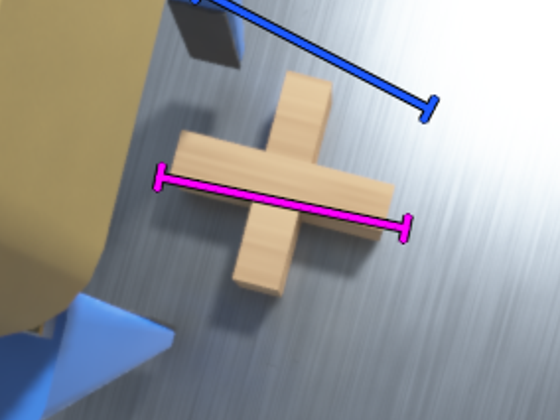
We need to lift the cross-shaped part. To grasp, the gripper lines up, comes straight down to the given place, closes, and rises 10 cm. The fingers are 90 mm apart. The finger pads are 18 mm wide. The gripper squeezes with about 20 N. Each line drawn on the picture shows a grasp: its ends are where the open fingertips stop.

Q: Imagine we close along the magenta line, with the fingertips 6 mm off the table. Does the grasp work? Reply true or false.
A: true
